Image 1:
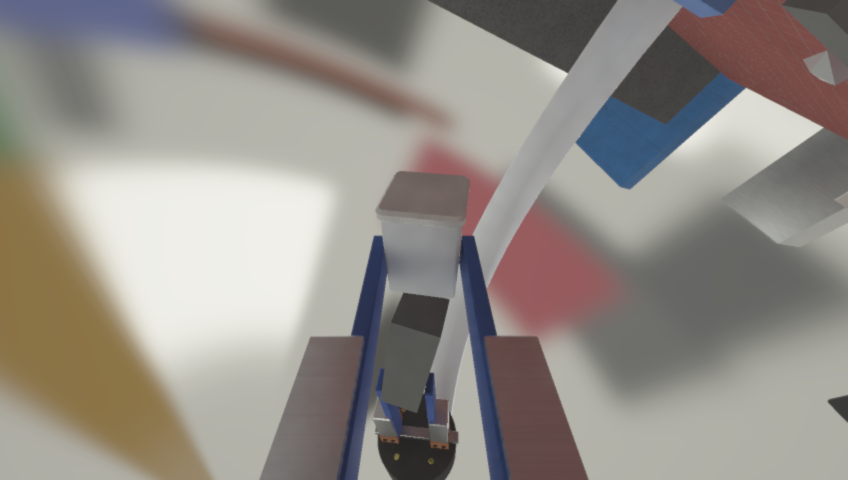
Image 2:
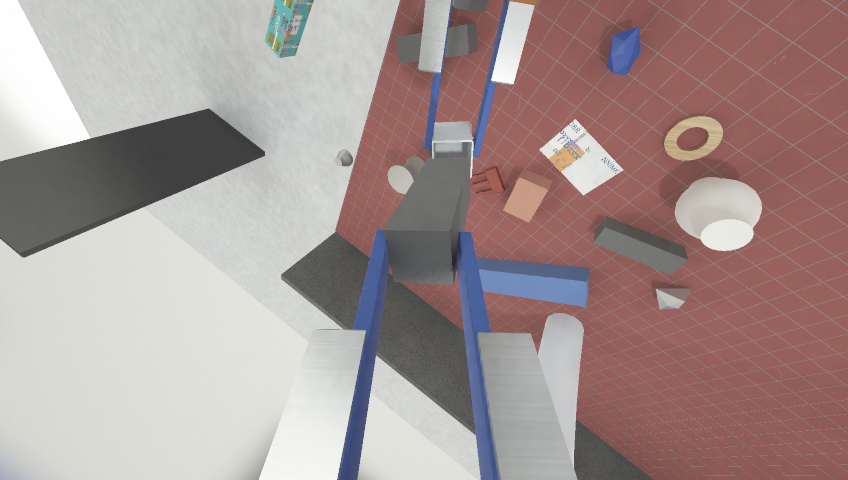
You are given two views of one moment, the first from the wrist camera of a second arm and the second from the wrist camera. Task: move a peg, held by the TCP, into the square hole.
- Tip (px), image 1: (422, 310)
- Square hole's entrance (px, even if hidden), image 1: (426, 271)
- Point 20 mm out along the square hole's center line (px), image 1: (426, 296)
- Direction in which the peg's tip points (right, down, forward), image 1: [0.15, -0.78, -0.61]
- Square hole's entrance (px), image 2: (452, 160)
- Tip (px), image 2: (449, 177)
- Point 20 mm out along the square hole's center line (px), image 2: (453, 171)
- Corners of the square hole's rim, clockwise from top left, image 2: (433, 142), (472, 141), (470, 177), (434, 178)
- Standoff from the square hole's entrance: 33 mm
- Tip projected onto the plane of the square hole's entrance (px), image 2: (449, 160)
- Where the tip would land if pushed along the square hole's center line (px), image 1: (421, 271)
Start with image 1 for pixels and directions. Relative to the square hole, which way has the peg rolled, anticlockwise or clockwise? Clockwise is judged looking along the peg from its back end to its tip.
Anticlockwise
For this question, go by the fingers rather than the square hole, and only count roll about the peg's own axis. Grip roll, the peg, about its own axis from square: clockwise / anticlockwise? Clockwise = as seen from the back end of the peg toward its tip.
Anticlockwise
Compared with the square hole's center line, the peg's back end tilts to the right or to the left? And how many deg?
9° left
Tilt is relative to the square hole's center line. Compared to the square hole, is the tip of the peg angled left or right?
Right.
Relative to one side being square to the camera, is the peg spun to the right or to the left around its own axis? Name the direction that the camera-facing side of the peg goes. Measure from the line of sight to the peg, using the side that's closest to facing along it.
Left
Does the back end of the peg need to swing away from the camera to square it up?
Yes
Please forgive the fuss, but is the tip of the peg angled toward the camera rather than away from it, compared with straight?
No
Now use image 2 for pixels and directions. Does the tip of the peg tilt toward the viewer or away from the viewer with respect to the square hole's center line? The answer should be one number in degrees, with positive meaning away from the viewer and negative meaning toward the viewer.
4
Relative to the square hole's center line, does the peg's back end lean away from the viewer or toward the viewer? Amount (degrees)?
4° toward
